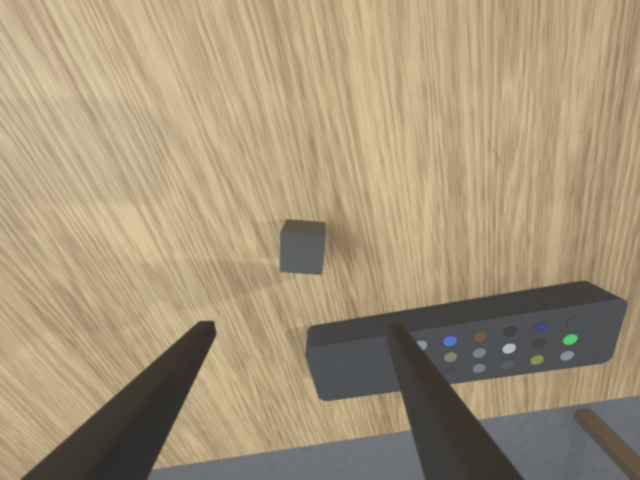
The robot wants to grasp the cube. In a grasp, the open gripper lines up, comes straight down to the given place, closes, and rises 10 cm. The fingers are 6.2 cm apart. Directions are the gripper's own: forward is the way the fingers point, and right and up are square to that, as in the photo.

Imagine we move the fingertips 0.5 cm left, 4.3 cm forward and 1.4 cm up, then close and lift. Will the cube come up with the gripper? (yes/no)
yes
